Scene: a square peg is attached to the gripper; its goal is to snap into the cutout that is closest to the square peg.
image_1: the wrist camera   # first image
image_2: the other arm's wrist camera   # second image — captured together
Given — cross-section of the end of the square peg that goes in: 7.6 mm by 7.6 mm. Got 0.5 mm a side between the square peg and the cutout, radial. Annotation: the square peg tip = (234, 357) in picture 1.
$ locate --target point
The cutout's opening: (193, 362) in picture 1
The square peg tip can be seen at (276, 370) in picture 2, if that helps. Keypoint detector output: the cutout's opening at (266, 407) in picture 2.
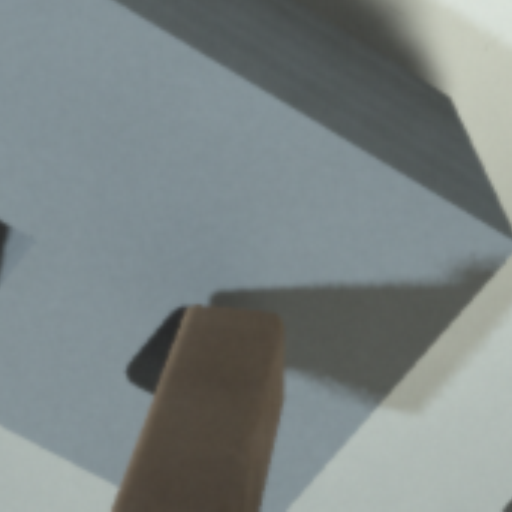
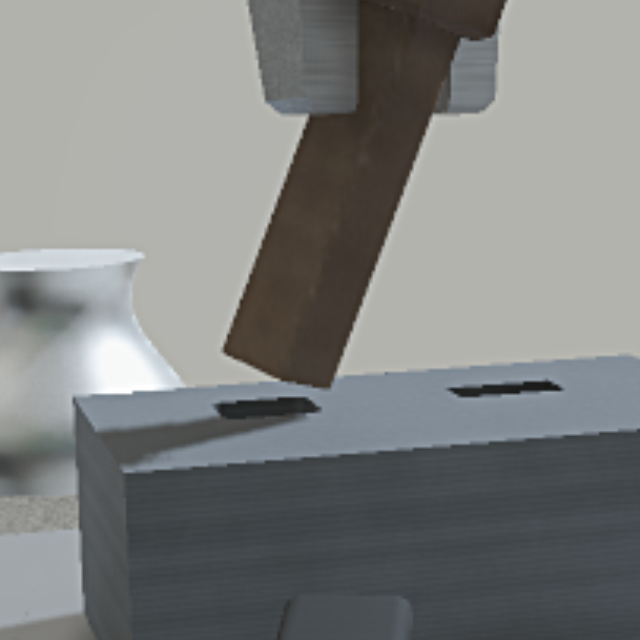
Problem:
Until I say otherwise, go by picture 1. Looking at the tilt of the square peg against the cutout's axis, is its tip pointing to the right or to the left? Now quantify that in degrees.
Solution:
right, 14°
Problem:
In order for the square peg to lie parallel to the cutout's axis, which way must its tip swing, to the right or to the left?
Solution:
left
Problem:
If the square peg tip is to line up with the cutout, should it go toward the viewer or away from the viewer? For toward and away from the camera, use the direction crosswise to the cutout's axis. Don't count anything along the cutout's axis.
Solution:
away
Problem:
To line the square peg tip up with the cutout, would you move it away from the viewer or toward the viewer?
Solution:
away
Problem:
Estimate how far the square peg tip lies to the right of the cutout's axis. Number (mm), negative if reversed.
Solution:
+3.2
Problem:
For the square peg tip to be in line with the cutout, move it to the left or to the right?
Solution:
left
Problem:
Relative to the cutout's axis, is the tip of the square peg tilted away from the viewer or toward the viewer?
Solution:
away
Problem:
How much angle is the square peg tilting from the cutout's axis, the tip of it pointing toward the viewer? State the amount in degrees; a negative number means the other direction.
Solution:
-18
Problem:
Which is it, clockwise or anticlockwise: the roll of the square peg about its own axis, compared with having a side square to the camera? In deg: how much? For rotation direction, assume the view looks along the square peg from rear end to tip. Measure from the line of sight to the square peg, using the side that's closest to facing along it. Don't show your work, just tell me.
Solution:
anticlockwise, 16°
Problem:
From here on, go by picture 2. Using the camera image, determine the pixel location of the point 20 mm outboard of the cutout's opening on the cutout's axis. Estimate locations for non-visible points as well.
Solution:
(257, 181)
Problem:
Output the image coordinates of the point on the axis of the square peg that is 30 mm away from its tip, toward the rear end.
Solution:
(397, 43)
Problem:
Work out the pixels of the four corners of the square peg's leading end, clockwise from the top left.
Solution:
(216, 350), (272, 361), (334, 391), (279, 380)
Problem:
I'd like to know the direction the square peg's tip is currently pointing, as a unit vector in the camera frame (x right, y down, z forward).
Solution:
[-0.35, 0.93, 0.05]
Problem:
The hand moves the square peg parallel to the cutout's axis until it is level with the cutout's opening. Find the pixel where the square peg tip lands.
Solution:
(277, 416)
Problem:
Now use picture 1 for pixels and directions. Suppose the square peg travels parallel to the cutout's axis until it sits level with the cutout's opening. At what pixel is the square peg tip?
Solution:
(227, 320)
